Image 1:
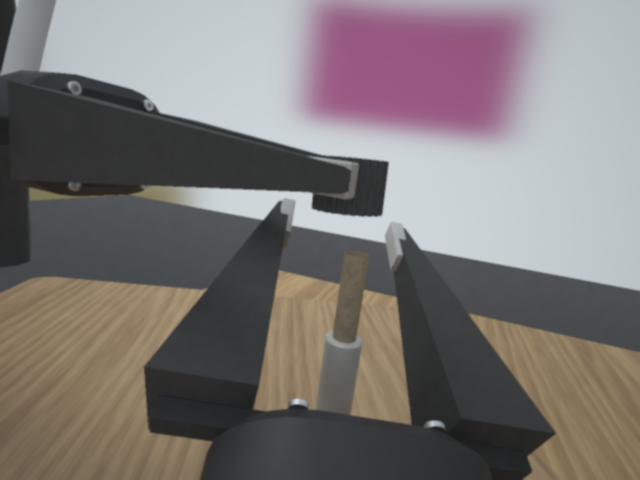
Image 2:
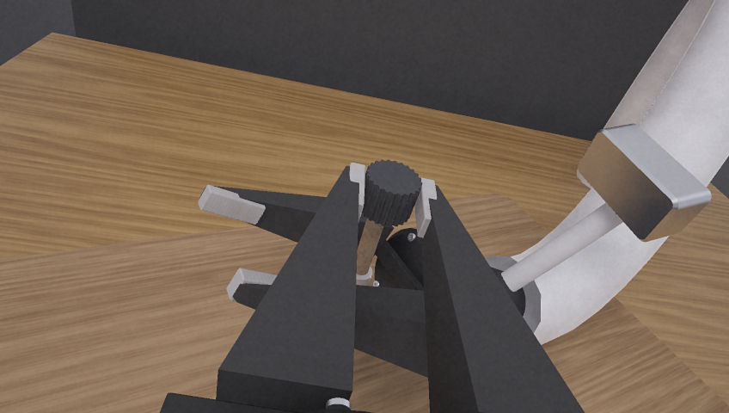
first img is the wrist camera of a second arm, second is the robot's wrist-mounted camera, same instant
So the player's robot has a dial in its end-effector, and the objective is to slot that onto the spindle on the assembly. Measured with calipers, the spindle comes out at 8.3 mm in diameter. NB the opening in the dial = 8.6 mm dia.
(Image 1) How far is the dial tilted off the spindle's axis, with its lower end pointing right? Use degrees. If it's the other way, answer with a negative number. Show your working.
Lower end at (346, 211)
10 mm back along its center line: (349, 180)
If it were straight, that would be at (351, 180)
The difference has a component of 1.1 px left
At about 3.12 px/mm, that's 1.1 / 3.12 = 0.4 mm
Its top leans asin(0.4 / 10) = 2° that way, so its lower end points right
Answer: 2
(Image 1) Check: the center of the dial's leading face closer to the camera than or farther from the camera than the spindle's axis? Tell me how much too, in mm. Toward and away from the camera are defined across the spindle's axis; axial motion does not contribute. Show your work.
Image 1: lower end at (346, 211), spindle at (357, 253)
Image 2: lower end at (383, 208), spindle at (375, 223)
Let g be the gap along the axis, d the offset away from image 1's camera, and s the offset to the right in image 1
s ≈ -5.4 mm
In image 1 it looks 13.1 mm out along the axis: 0.97 g + 0.22 d = 13.1
In image 2 it looks 1.6 mm across the axis (right is positive): -0.89 d - 0.47 s = 1.6
Solving: g = 13.3 mm, d = 1.1 mm
Answer: 1.1 mm farther
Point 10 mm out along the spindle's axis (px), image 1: (361, 223)
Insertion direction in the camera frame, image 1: [-0.13, 0.97, 0.20]
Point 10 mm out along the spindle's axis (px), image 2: (380, 205)
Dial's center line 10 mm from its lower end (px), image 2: (390, 190)
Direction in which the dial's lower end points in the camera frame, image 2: [-0.23, 0.75, 0.62]
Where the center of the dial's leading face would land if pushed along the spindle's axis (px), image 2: (376, 231)
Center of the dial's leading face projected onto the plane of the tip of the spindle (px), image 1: (341, 250)
